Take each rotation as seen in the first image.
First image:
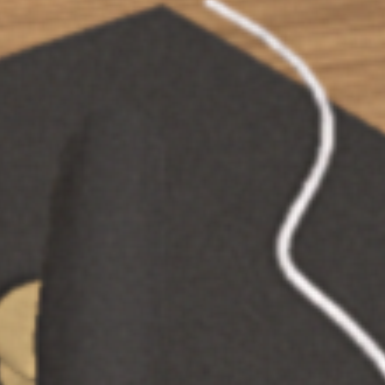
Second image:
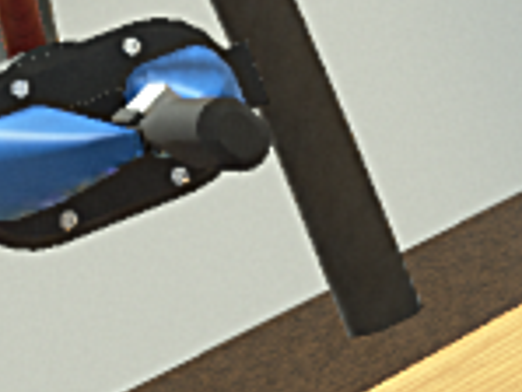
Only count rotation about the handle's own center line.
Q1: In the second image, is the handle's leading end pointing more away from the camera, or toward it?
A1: toward
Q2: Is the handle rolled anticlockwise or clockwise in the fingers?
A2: clockwise
